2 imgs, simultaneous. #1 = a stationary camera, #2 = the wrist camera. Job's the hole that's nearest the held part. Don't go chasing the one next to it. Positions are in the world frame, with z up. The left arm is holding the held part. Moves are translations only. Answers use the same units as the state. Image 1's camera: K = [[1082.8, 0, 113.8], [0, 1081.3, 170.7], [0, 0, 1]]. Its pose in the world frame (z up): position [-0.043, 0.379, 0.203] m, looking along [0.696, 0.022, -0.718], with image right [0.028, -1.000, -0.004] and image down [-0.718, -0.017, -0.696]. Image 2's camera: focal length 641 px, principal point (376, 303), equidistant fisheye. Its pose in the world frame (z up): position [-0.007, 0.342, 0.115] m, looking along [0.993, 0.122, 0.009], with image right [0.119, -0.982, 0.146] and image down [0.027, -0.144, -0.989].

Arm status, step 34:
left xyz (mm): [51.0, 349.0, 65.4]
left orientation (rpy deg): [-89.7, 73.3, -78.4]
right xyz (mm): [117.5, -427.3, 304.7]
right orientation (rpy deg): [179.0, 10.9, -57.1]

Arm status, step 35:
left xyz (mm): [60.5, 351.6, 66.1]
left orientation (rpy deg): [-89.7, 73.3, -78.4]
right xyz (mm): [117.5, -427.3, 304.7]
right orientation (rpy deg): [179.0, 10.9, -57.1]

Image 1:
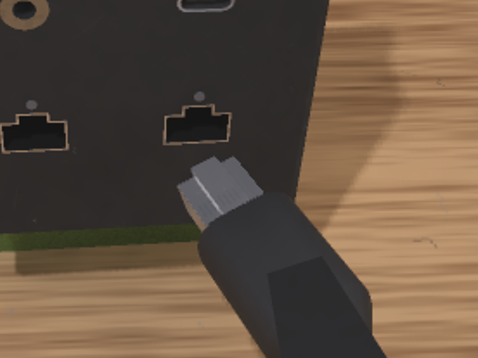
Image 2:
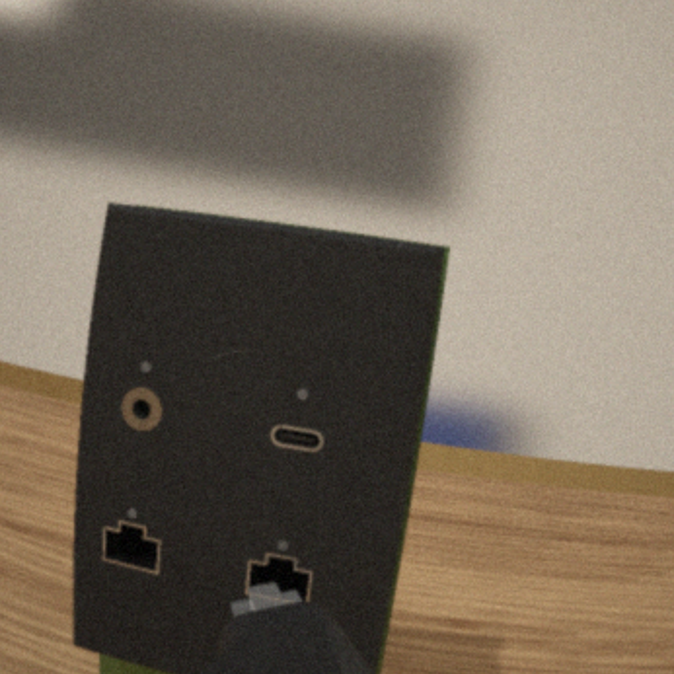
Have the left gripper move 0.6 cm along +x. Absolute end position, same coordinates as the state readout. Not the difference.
[66.5, 351.6, 66.1]
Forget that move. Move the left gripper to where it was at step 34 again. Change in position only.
[-9.5, -2.6, -0.7]
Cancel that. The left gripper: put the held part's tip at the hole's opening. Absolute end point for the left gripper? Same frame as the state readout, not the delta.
[75.6, 353.5, 65.2]
